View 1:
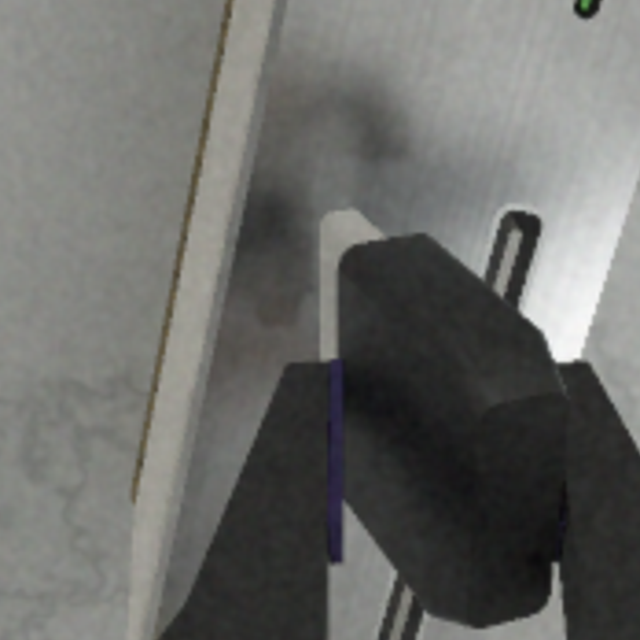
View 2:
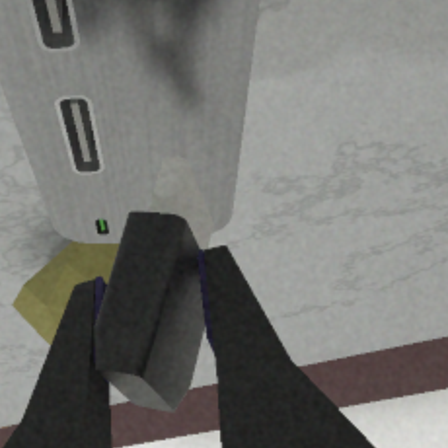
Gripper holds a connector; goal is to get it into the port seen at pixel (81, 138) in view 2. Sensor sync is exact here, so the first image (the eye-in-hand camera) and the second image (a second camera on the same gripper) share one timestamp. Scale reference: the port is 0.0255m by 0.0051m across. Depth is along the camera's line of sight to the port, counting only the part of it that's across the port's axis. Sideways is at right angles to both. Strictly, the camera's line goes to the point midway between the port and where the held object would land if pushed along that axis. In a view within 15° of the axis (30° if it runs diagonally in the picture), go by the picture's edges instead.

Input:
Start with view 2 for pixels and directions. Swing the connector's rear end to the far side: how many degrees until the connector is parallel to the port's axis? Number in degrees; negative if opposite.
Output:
-1.4
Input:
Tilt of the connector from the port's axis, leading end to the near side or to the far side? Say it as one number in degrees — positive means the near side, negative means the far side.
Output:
1.4
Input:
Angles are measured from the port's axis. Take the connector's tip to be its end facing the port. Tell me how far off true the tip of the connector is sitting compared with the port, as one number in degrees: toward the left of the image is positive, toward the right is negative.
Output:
-16.7°
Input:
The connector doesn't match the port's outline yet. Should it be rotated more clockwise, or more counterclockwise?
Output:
It should be rotated more clockwise.
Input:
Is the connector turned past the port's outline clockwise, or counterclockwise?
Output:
counterclockwise
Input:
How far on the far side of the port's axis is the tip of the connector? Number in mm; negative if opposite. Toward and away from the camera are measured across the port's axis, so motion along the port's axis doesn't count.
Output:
0
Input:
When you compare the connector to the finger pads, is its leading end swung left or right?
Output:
Right
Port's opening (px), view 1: (494, 313)
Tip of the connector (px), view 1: (339, 321)
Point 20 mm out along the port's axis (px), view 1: (532, 387)
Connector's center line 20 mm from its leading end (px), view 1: (419, 408)
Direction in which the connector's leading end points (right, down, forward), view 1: [-0.40, -0.47, 0.79]
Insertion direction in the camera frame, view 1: [-0.12, -0.45, 0.89]
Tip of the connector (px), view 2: (190, 193)
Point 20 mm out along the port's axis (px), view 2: (81, 230)
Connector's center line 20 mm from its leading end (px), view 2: (164, 289)
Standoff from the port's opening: 13 mm
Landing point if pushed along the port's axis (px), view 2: (186, 133)
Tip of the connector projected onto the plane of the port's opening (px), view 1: (327, 276)
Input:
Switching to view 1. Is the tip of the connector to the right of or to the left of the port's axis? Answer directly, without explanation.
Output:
Left
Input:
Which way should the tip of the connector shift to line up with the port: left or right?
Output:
Right
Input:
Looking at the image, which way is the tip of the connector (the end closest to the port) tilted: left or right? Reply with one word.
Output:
left
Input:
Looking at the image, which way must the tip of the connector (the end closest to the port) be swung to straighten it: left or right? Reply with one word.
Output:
right
